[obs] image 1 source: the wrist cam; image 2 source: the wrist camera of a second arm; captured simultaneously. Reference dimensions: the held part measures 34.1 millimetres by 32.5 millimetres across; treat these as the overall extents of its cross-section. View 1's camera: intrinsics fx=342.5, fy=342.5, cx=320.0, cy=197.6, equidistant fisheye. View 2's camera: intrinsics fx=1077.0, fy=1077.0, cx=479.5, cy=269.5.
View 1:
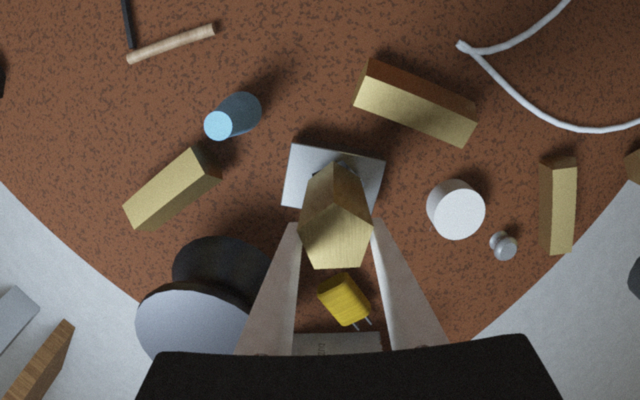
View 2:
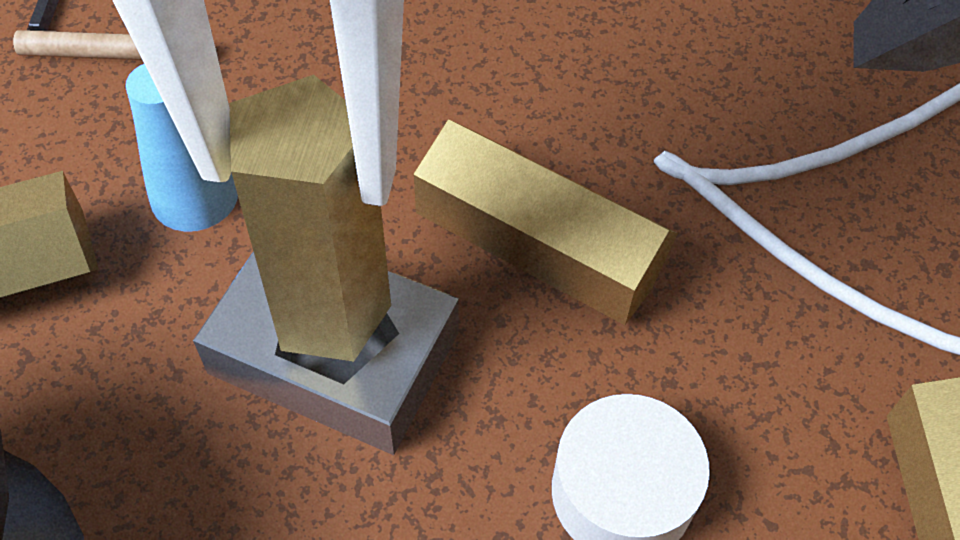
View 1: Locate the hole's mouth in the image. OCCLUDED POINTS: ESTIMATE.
[336, 187]
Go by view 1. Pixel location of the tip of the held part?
[334, 187]
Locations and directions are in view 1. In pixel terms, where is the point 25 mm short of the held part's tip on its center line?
[334, 199]
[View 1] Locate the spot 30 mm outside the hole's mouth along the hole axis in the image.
[338, 204]
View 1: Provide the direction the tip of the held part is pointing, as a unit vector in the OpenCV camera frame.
[0.03, -0.33, 0.94]
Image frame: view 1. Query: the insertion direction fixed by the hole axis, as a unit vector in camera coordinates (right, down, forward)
[0.01, -0.38, 0.93]
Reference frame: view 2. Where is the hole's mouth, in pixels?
[334, 326]
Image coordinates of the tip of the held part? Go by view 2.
[329, 313]
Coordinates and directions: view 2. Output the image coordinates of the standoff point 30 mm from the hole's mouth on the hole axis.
[323, 272]
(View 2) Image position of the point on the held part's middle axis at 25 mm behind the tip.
[320, 263]
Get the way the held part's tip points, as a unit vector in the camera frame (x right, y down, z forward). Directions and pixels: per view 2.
[-0.01, 0.57, 0.82]
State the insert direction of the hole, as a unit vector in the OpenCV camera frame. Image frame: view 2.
[-0.02, 0.53, 0.85]
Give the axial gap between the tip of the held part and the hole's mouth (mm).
4.5
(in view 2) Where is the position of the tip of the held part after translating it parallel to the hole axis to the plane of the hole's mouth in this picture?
[331, 320]
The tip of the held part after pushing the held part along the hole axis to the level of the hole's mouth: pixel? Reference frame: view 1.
[334, 184]
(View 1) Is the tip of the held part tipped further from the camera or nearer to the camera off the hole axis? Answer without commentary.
Further
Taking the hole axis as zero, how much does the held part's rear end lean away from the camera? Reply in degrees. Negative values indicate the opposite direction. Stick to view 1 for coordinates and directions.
-3
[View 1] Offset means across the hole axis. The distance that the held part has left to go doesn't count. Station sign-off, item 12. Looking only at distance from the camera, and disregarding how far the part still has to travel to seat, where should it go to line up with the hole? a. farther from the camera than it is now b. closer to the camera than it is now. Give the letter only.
a
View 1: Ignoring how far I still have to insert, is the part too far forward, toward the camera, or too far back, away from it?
It's too far forward.
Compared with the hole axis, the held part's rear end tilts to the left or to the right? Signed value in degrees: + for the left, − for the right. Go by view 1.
1
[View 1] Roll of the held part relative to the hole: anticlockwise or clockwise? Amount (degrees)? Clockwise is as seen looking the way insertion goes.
15° anticlockwise
